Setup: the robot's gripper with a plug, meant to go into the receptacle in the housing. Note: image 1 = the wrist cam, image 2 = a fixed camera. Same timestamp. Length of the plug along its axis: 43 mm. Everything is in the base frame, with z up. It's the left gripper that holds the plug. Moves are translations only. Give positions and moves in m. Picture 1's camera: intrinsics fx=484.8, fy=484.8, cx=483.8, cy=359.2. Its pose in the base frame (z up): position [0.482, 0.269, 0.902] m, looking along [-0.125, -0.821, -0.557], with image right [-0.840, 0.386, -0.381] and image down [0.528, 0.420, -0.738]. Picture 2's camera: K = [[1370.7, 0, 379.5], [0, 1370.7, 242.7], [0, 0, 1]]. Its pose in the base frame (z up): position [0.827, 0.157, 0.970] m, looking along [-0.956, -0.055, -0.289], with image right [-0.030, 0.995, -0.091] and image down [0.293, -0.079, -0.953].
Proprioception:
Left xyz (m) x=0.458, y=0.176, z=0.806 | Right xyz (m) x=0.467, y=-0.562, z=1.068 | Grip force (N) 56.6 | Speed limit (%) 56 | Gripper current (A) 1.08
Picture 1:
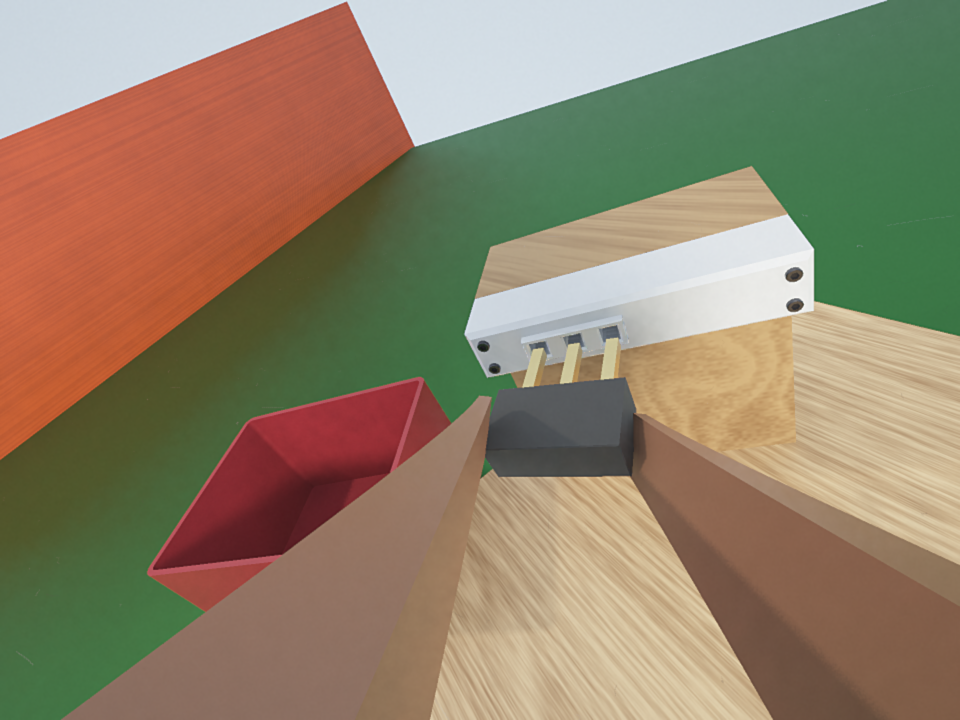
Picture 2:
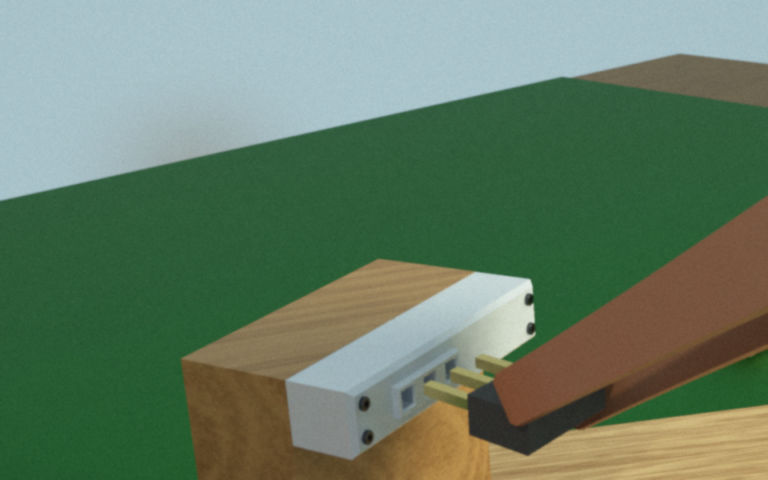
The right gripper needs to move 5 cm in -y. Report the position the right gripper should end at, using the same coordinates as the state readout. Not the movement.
x=0.467, y=-0.612, z=1.068
